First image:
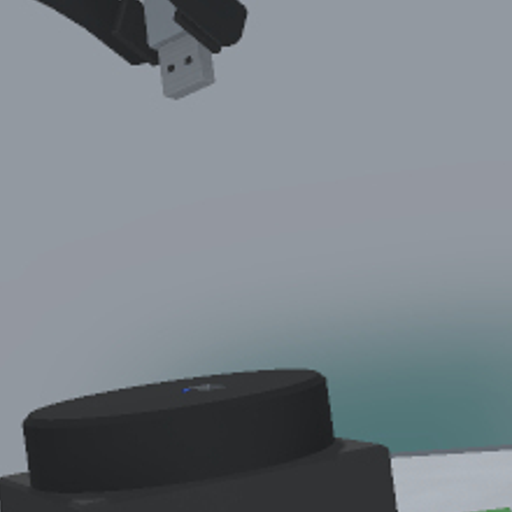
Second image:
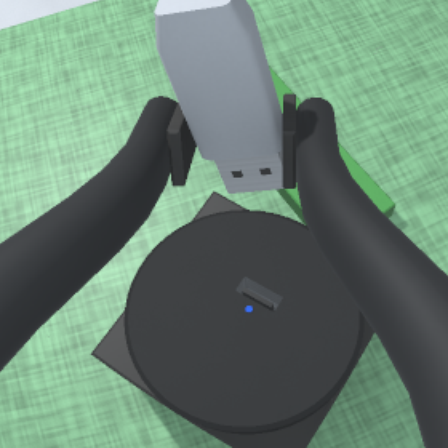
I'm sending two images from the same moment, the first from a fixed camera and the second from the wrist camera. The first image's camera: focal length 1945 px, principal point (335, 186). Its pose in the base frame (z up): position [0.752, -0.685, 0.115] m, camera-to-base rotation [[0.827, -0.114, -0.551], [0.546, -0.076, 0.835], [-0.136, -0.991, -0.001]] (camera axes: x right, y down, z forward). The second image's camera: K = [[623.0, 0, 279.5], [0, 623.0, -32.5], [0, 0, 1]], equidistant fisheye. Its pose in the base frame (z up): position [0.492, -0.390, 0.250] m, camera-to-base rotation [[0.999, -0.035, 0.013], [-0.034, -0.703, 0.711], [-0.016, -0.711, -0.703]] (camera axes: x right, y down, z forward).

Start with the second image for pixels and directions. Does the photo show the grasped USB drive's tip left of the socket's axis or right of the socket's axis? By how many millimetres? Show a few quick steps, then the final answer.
Leading end at (259, 183), socket at (259, 294)
Gap along the axis ≈ 66.2 mm
Pushed straight in, it lands at (269, 280)
Its miss has a component of 12.3 px right
Scale that way ≈ 3.56 px/mm
Offset = 12.3 / 3.56 = 3.5 mm
Answer: 3.5 mm right

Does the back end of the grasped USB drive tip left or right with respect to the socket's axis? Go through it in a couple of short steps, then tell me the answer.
Leading end at (259, 183)
30 mm back along its center line: (217, 65)
If it were straight, that would be at (250, 98)
The difference has a component of 29.5 px left
At about 6.38 px/mm, that's 29.5 / 6.38 = 4.6 mm
Its back end leans asin(4.6 / 30) = 9° that way, so its leading end points right
Answer: left

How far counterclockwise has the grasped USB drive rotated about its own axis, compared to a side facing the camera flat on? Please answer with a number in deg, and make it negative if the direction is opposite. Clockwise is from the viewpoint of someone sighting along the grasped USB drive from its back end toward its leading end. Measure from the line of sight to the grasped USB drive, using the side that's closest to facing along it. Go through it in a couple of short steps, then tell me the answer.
Across its leading end, its midline runs from (229, 185) to (290, 179)
Square to the camera, that would run from (229, 193) to (288, 172)
So it's rolled about 19° clockwise
Answer: -19

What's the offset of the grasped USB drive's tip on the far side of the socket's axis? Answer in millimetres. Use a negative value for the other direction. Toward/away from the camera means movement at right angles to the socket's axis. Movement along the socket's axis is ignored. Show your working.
The second image: leading end at (259, 183), socket at (259, 294)
The first image: leading end at (189, 89), socket at (208, 387)
Let g be the gap along the axis, d the offset away from the second image's camera, and s the offset to the right in the second image
s ≈ 3.5 mm
In the second image it looks 21.2 mm out along the axis: 0.27 g + 0.96 d - 0.03 s = 21.2
In the first image it looks 66.1 mm out along the axis: 1.0 g + 0.08 d - 0.05 s = 66.1
Solving: g = 66.0 mm, d = 3.6 mm
Answer: 3.6

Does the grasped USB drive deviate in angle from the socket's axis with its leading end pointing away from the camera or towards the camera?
towards

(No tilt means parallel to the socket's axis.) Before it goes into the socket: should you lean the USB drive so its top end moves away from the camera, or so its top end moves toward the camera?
toward

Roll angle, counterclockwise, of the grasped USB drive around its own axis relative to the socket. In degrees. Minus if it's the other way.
30

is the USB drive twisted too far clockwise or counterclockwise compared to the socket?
counterclockwise
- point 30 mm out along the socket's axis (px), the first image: (189, 253)
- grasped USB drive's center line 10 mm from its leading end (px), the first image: (184, 48)
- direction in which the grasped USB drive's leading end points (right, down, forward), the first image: [0.14, 0.94, -0.31]
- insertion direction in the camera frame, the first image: [0.14, 0.99, 0.00]
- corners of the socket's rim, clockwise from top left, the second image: (244, 276), (283, 297), (273, 312), (235, 290)
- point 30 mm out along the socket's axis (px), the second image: (253, 261)
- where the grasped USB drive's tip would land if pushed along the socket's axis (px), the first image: (229, 383)
